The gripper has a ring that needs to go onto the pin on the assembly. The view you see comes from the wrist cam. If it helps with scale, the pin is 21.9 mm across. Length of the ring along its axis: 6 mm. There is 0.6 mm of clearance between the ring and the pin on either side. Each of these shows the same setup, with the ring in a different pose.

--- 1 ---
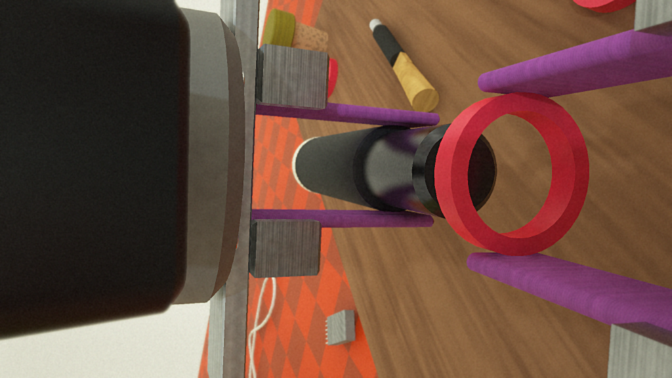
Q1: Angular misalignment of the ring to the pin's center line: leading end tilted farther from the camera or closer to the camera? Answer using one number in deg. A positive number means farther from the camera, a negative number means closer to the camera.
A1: 0
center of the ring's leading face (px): (502, 173)
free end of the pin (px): (460, 171)
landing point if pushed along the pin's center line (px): (460, 171)
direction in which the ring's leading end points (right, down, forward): [-0.29, -0.06, 0.96]
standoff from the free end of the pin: 15.1 mm

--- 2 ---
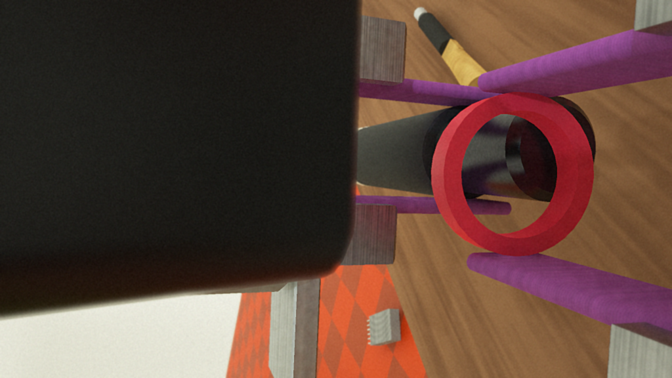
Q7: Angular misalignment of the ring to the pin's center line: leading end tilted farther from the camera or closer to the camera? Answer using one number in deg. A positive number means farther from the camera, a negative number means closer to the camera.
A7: 4
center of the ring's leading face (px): (503, 174)
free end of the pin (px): (558, 148)
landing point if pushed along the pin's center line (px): (499, 174)
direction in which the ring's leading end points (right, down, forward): [-0.18, -0.04, 0.98]
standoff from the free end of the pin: 1.2 mm
